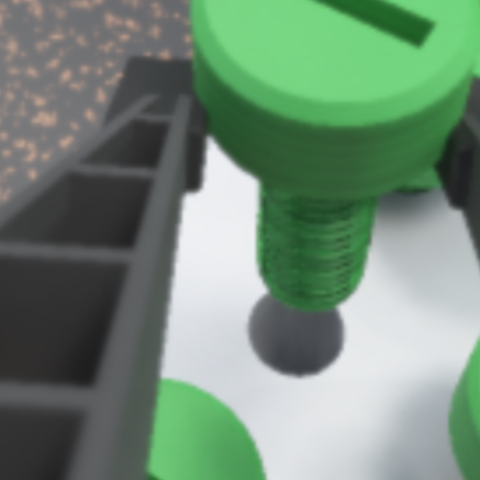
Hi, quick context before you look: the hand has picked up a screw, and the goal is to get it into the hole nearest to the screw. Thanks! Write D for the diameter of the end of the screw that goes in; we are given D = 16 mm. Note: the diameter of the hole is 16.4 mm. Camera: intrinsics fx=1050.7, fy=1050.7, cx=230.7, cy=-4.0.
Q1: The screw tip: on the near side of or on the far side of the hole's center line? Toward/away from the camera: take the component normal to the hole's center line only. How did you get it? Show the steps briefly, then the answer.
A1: Tip at (310, 263), hole at (296, 329)
Gap along the axis ≈ 29.2 mm
Pushed straight in, it lands at (294, 352)
Its miss has a component of 23.0 px to the near side
Scale that way ≈ 5.68 px/mm
Offset = 23.0 / 5.68 = 4.0 mm
Answer: near side

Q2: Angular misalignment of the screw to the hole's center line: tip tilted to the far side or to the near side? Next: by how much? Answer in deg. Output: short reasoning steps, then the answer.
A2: Tip at (310, 263)
50 mm back along its center line: (331, 45)
If it were straight, that would be at (352, 33)
The difference has a component of 14.9 px to the near side
At about 6.8 px/mm, that's 14.9 / 6.8 = 2.2 mm
Its tail end leans asin(2.2 / 50) = 3° that way, so its tip points to the far side
Answer: far side, 3 deg

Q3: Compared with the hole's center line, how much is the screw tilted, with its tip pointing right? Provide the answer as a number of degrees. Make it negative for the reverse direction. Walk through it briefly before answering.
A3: Tip at (310, 263)
50 mm back along its center line: (331, 45)
If it were straight, that would be at (352, 33)
The difference has a component of 17.8 px left
At about 9.2 px/mm, that's 17.8 / 9.2 = 1.9 mm
Its tail end leans asin(1.9 / 50) = 2° that way, so its tip points right
Answer: +2
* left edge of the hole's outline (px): (248, 319)
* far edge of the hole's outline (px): (304, 286)
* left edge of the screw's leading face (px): (261, 253)
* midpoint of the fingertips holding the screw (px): (315, 94)
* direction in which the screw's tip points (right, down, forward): [0.01, 0.66, 0.75]
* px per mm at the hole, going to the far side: 5.6
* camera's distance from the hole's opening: 18.5 cm
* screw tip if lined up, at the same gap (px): (312, 238)
